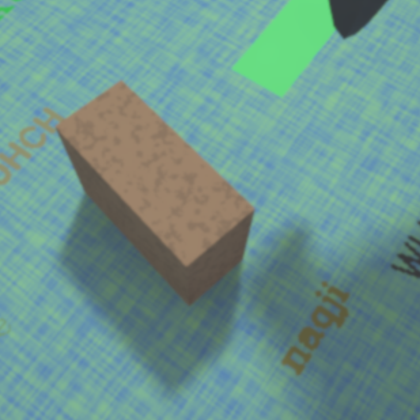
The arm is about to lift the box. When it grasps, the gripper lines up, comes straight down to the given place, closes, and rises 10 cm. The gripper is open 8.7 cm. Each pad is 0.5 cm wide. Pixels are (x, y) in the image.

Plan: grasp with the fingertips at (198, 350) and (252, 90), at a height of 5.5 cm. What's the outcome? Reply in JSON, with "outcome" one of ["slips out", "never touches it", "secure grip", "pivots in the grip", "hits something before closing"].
{"outcome": "never touches it"}
